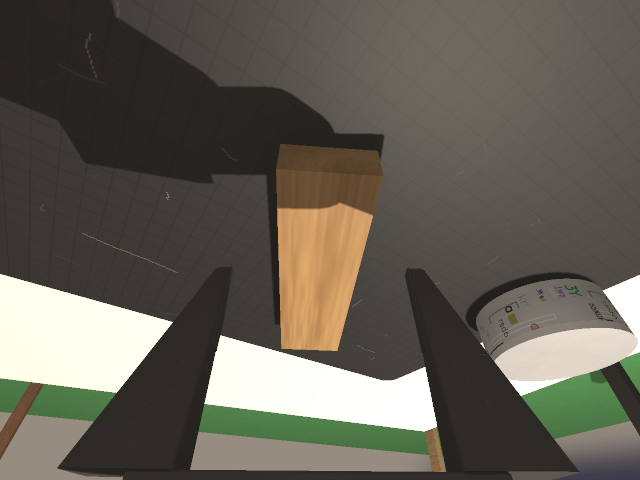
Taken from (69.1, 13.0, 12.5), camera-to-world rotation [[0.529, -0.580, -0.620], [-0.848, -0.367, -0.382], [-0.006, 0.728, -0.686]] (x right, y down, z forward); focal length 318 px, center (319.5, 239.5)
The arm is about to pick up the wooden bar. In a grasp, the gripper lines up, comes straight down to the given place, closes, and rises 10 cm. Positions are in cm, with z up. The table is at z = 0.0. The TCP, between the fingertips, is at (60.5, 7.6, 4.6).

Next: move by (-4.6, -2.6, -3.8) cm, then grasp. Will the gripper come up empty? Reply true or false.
false

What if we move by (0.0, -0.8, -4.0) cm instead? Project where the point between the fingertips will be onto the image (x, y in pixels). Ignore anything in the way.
(333, 211)

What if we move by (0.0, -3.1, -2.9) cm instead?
(373, 245)
